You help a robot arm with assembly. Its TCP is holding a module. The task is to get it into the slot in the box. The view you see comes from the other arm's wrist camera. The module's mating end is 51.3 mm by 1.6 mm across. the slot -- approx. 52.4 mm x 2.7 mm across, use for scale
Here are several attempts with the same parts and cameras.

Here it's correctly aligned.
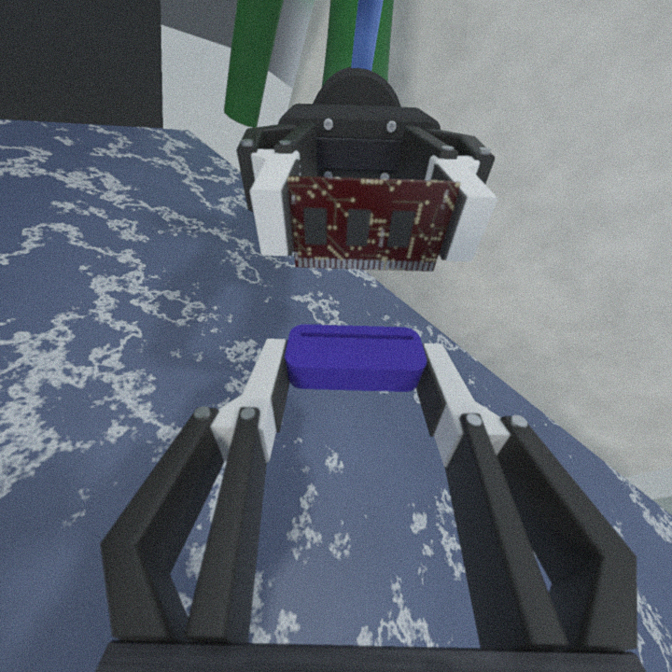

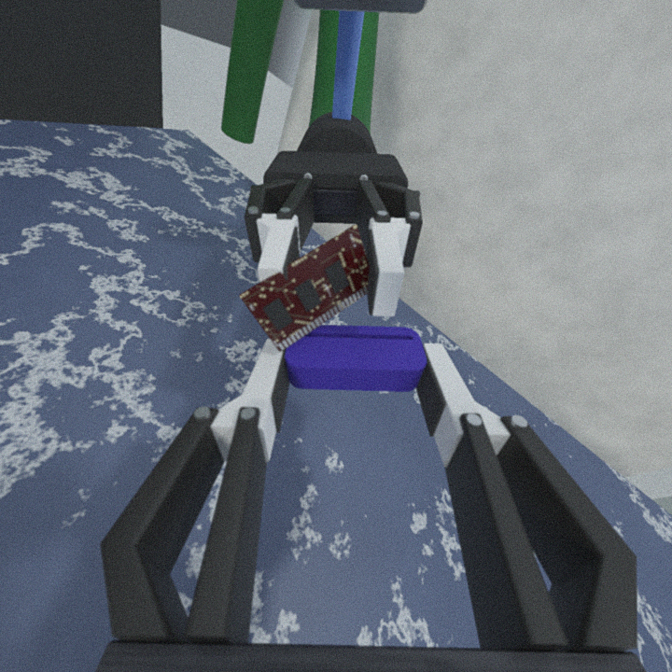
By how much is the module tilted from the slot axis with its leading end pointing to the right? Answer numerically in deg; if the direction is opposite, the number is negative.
22
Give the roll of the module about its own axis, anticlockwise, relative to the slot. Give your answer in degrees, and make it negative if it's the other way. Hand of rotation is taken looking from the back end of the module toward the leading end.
31
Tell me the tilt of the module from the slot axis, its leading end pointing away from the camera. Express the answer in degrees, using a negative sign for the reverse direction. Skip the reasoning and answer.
-1
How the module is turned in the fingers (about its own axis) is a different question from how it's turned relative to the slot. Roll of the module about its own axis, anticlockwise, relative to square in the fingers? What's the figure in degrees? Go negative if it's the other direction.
31
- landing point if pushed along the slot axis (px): (328, 335)
